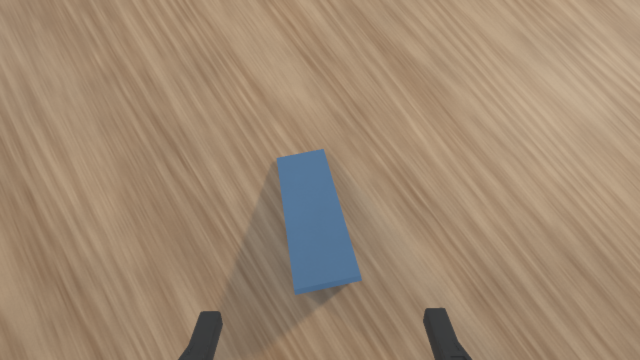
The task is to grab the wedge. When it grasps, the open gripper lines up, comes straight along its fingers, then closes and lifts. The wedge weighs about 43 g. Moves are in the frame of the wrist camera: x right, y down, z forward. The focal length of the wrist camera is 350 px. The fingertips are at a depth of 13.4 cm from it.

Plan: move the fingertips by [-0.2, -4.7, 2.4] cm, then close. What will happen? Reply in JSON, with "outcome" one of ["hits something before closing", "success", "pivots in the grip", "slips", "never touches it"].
{"outcome": "never touches it"}
